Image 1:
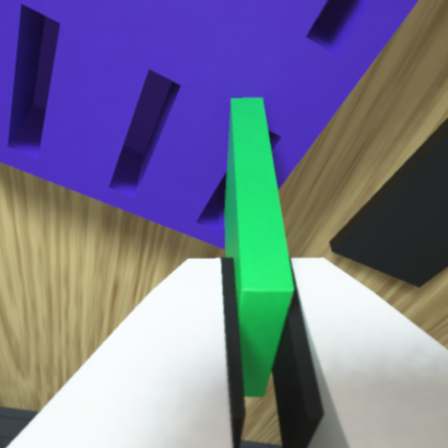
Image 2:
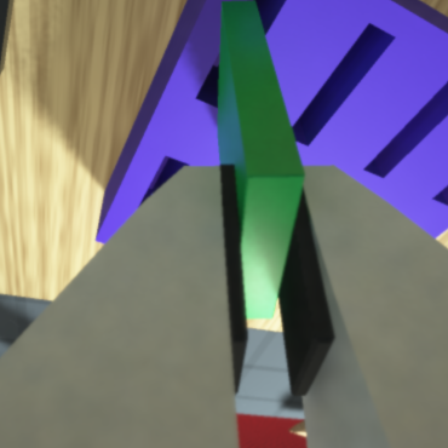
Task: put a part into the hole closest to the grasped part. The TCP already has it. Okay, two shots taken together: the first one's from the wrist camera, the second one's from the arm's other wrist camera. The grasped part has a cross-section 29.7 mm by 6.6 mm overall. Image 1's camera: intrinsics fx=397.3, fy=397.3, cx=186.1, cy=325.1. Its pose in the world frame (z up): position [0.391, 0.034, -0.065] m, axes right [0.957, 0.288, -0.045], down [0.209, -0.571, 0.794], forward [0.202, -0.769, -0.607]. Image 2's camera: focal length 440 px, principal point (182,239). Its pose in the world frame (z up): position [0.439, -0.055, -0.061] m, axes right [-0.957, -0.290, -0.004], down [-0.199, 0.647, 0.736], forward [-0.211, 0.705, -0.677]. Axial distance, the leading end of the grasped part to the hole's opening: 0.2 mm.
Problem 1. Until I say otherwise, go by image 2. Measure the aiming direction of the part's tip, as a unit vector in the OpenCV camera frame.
[0.01, -0.73, 0.68]
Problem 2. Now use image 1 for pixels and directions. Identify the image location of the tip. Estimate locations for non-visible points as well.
(241,163)
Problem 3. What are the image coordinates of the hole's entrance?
(234,183)
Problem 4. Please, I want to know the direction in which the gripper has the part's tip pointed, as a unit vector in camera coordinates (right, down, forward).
[0.04, -0.80, 0.60]
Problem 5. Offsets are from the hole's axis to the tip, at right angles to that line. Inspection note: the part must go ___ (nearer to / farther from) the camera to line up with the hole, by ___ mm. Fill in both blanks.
Farther from, 5.5 mm
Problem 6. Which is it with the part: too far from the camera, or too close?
Too close to the camera, 5.5 mm.
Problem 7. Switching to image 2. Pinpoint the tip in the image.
(233,72)
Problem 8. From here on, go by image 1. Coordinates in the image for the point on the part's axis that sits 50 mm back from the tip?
(253,330)
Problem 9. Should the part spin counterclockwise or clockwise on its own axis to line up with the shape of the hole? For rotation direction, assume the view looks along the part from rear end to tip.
Clockwise
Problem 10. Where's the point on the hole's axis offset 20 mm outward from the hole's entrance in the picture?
(236,235)
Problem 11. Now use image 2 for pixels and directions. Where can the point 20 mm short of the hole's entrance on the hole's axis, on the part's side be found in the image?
(250,94)
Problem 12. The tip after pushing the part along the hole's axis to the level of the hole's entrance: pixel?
(233,72)
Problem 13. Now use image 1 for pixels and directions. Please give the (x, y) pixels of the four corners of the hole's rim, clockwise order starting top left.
(254,123), (281,136), (218,231), (195,222)
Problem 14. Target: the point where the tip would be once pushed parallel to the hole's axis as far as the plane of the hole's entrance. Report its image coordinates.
(241,162)
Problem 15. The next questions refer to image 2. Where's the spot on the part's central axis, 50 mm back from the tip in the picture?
(258,236)
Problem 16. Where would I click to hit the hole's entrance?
(241,46)
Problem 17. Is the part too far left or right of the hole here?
left
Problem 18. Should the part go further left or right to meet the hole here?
right
